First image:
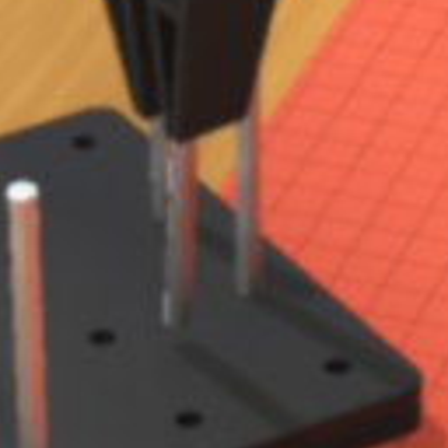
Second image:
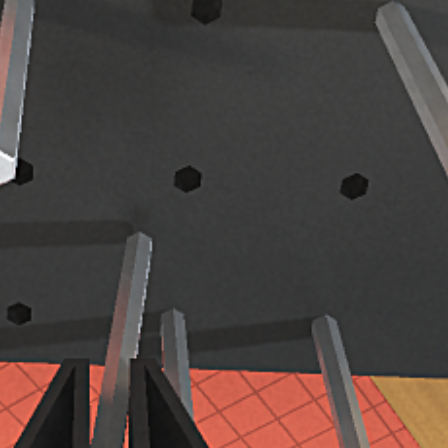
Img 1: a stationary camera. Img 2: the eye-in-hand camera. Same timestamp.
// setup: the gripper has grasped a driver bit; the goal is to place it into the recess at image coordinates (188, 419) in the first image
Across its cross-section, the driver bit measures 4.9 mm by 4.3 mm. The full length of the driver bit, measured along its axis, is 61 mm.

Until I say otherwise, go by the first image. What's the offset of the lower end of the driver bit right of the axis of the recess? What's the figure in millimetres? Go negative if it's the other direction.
-1.7

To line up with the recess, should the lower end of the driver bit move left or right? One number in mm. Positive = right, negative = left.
1.7

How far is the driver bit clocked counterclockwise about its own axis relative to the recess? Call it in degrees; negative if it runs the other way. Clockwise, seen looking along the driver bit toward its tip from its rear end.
3

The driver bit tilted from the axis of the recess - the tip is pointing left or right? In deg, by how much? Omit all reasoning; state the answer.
2° left

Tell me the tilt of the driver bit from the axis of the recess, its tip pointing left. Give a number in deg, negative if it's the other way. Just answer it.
2

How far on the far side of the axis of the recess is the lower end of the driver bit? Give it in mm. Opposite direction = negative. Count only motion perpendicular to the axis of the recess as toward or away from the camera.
23.7

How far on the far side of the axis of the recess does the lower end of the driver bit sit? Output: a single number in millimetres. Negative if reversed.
23.7

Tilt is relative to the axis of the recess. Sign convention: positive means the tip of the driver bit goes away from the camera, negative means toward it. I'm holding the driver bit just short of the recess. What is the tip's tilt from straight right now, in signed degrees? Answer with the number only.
6
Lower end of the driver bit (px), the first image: [177, 320]
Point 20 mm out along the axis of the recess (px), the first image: [187, 319]
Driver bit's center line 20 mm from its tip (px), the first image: [181, 227]
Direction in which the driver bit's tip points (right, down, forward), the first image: [-0.03, 0.73, 0.69]
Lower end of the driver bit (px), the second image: [139, 243]
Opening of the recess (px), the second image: [19, 172]
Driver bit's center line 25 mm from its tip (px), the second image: [126, 323]
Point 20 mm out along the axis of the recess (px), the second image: [13, 233]
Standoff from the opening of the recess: 4.2 mm
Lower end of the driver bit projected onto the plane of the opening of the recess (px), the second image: [139, 230]
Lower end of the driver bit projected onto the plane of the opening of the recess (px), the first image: [177, 340]
